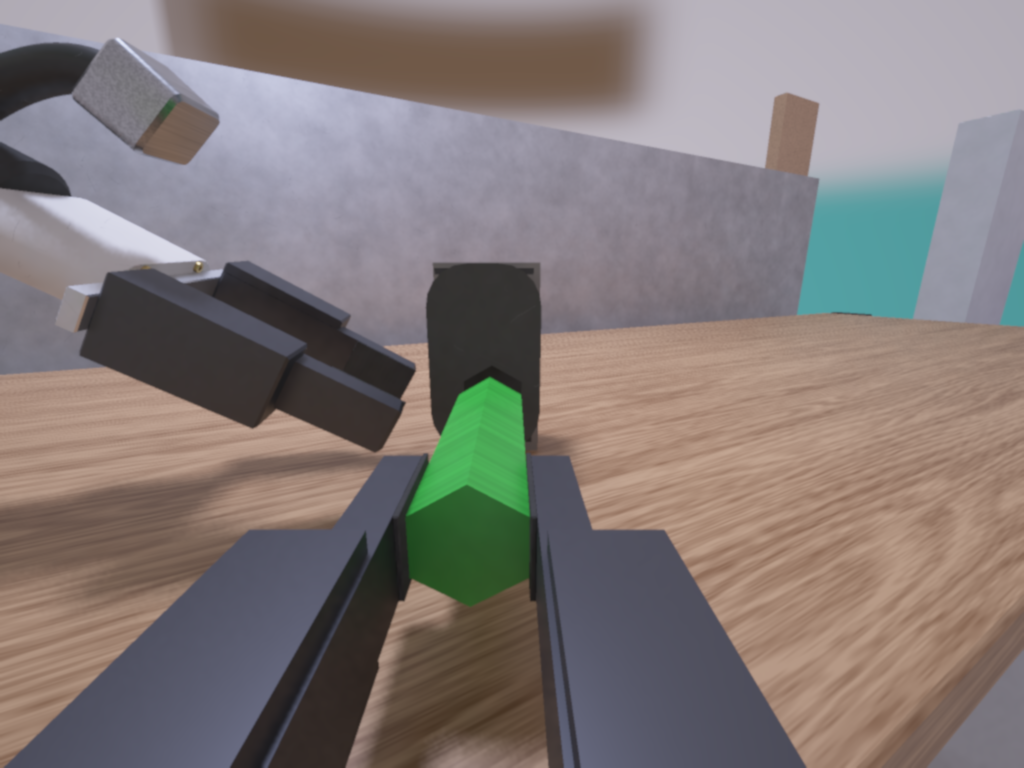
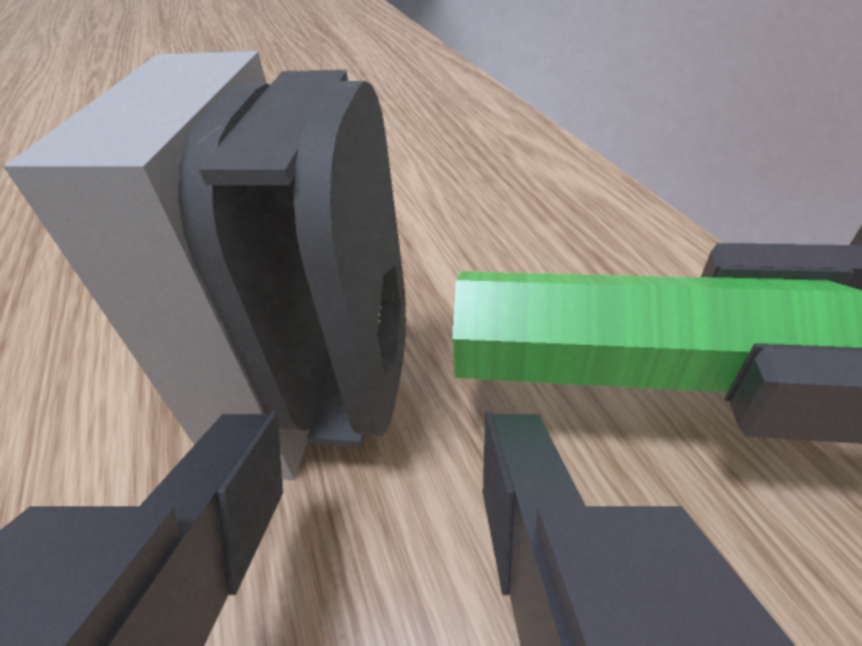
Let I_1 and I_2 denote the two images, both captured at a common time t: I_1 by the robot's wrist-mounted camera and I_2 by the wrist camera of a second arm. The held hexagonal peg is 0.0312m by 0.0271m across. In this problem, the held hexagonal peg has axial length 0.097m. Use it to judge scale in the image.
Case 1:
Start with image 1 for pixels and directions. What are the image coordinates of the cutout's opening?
(492, 398)

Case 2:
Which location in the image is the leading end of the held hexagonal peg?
(490, 411)

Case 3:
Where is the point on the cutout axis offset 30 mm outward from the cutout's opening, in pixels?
(489, 418)

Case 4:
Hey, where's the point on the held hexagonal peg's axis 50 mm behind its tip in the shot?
(482, 459)

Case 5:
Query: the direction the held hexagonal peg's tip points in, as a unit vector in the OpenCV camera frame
[0.00, -0.25, 0.97]

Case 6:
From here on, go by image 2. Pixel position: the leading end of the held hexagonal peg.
(457, 323)

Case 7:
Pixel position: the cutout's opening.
(390, 319)

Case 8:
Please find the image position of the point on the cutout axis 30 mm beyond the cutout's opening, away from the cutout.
(496, 323)

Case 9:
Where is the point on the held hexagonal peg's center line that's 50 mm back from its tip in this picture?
(643, 330)

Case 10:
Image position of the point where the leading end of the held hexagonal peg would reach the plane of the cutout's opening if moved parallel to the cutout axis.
(390, 320)

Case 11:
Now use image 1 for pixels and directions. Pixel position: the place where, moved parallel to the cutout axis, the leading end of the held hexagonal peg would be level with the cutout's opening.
(492, 399)

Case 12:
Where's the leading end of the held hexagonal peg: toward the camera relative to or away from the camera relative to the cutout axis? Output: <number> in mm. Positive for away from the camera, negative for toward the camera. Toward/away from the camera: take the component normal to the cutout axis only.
0.3
